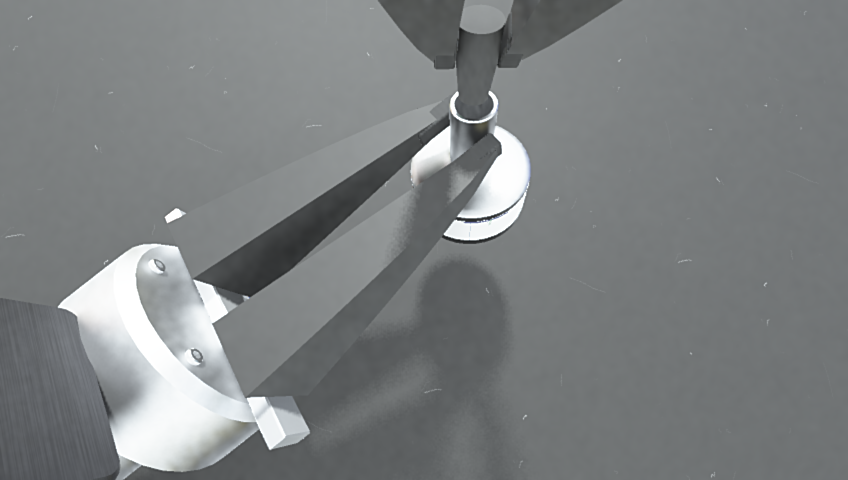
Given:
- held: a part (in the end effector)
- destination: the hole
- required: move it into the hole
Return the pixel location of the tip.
(473, 94)
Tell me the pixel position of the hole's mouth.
(473, 103)
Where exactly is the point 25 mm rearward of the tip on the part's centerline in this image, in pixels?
(480, 20)
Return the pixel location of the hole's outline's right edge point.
(494, 104)
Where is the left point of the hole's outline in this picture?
(453, 103)
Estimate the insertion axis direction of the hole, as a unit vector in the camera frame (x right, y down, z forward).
[0.06, 0.46, 0.89]
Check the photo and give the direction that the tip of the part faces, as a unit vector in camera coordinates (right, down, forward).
[0.02, 0.49, 0.87]
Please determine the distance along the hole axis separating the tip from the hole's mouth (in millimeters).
2 mm
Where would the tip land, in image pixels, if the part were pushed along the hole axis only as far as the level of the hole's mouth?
(472, 100)
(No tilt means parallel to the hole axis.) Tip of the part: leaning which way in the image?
Left
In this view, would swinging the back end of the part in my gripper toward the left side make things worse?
No
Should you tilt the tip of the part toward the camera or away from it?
away
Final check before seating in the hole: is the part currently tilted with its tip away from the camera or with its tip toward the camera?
It is tilted with its tip 3° toward the camera.
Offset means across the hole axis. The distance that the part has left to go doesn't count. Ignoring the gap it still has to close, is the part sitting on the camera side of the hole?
No
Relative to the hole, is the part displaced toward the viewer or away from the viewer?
Away from the viewer
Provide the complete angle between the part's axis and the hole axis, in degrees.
3°
